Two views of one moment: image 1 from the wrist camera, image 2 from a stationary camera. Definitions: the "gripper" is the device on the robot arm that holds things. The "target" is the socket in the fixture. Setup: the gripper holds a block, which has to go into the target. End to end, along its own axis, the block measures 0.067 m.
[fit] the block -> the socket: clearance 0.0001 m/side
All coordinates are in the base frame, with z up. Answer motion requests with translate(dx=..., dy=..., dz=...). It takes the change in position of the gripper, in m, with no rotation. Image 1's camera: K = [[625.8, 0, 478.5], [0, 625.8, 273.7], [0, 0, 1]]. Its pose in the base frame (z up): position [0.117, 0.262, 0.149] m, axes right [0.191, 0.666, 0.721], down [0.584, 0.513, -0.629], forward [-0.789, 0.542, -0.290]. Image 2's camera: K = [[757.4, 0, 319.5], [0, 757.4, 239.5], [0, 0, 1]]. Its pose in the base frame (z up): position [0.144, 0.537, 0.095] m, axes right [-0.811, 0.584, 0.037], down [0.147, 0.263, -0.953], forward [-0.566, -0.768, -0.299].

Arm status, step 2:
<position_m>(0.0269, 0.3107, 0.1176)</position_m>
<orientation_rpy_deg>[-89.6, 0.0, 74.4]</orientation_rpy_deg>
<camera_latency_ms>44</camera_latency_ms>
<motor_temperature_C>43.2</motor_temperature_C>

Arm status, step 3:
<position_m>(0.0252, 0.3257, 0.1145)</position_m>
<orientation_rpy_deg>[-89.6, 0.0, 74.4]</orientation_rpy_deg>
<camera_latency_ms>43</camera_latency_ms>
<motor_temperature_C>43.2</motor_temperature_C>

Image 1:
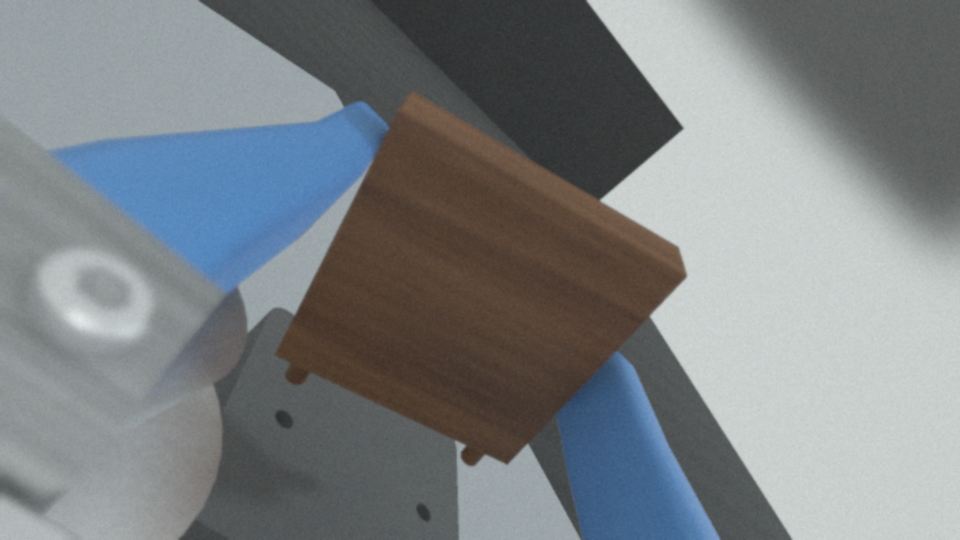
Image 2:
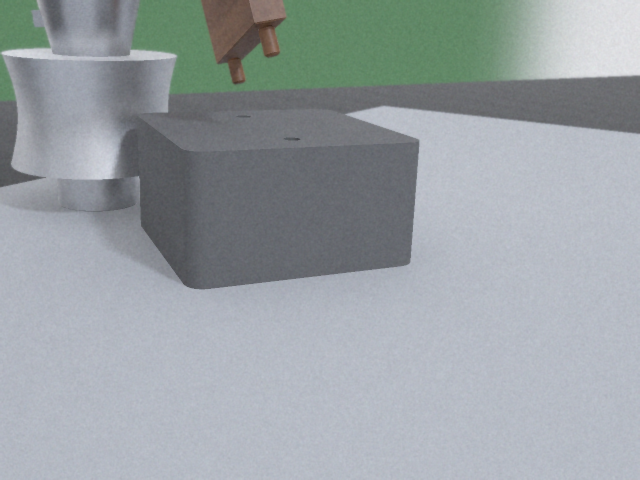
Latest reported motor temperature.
43.2 C
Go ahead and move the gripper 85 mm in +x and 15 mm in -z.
translate(dx=0.0850, dy=0.0000, dz=-0.0150)
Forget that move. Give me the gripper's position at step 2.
(0.0269, 0.3107, 0.1176)
